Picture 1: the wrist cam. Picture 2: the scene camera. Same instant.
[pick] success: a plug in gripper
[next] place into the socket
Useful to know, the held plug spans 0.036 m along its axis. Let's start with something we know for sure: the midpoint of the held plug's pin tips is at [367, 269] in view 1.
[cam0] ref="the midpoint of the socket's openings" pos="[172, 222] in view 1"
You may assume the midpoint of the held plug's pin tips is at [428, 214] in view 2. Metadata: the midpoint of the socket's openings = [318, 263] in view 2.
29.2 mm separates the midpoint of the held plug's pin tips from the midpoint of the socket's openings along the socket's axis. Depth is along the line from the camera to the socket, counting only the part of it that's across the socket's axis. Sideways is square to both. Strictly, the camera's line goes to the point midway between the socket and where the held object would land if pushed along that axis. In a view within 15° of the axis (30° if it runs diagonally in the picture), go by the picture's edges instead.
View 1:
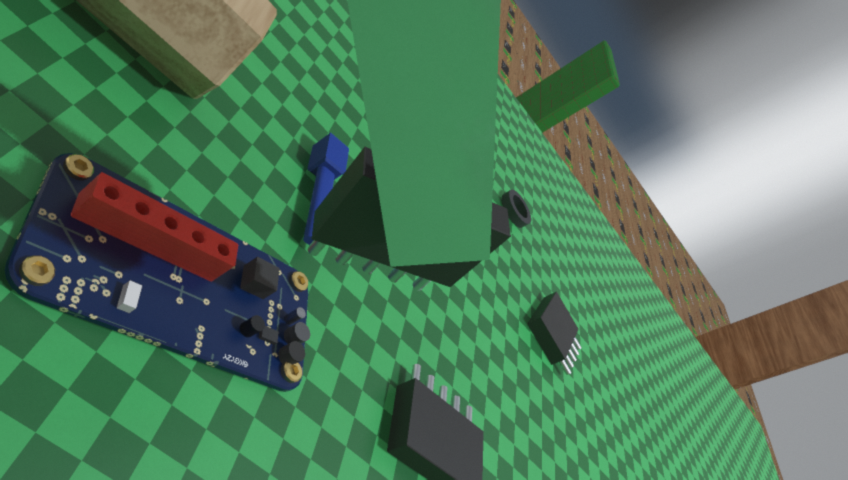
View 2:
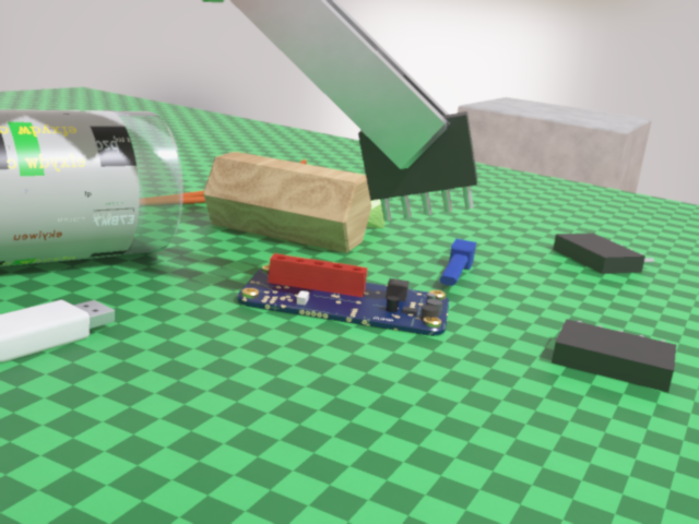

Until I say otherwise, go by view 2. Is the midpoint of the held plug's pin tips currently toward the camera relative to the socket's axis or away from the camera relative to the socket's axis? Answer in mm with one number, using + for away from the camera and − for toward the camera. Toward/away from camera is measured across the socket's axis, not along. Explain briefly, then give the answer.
View 2: leading end at [428, 214], socket at [318, 263]
View 1: leading end at [367, 269], socket at [172, 222]
Let g be the gap along the axis, d the offset away from view 2's camera, and s the offset to the right in view 2
s ≈ 41.0 mm
In view 2 it looks 23.2 mm out along the axis: 0.95 g + 0.31 d - 0.02 s = 23.2
In view 1 it looks 41.0 mm across the axis (down is positive): -0.55 d + 0.83 s = 41.0
Solving: g = 29.4 mm, d = -12.7 mm
Answer: -12.7

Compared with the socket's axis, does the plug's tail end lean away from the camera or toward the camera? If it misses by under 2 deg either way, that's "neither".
neither

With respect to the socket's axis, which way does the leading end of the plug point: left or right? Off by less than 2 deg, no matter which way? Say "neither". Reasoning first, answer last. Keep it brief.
Leading end at [428, 214]
20 mm back along its center line: [419, 163]
If it were straight, that would be at [435, 163]
The difference has a component of 15.5 px left
At about 2.64 px/mm, that's 15.5 / 2.64 = 5.9 mm
Its tail end leans asin(5.9 / 20) = 17° that way, so its leading end points right
Answer: right

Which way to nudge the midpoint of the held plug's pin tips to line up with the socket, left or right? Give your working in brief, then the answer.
Leading end at [428, 214], socket at [318, 263]
Gap along the axis ≈ 29.2 mm
Pushed straight in, it lands at [418, 284]
Its miss has a component of 101.1 px right
Scale that way ≈ 2.47 px/mm
Offset = 101.1 / 2.47 = 40.9 mm
Answer: left
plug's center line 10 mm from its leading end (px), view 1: [385, 250]
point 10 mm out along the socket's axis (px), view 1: [195, 204]
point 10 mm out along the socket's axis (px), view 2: [321, 240]
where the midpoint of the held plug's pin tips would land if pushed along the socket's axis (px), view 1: [295, 310]

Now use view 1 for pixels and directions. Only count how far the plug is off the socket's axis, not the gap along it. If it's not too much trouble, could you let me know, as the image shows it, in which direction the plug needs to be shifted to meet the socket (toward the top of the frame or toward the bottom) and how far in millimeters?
Toward the top of the frame, 38.6 mm

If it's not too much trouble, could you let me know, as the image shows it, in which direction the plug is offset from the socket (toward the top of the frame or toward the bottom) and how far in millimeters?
Toward the bottom of the frame, 38.6 mm
